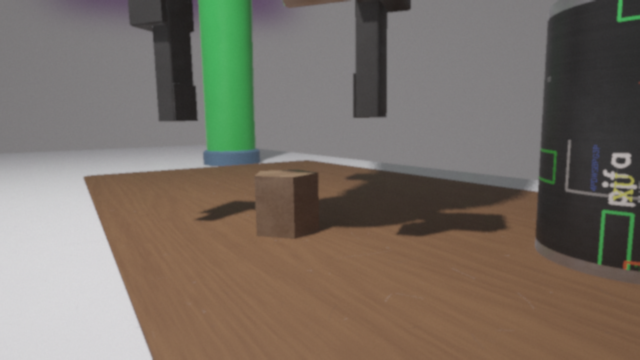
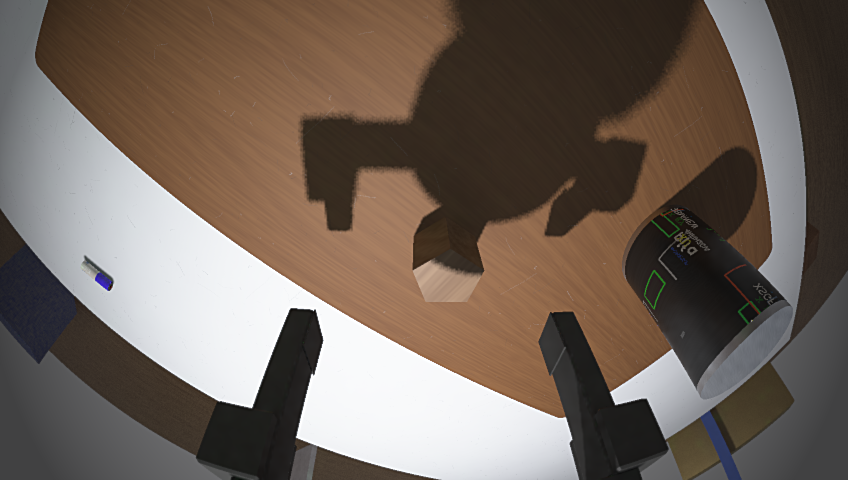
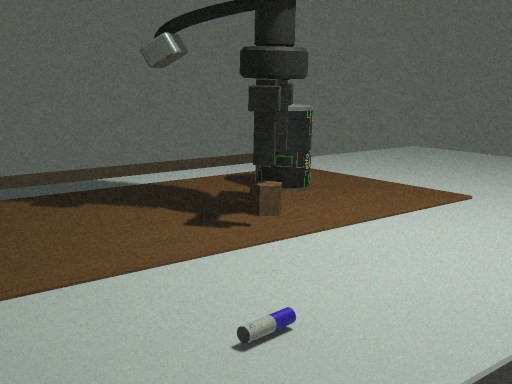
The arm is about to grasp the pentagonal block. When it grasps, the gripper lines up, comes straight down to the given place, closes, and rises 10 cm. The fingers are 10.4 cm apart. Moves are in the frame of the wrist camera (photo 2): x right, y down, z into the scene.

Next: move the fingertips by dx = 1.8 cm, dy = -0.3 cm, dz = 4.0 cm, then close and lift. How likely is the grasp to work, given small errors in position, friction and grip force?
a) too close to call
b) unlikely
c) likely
a
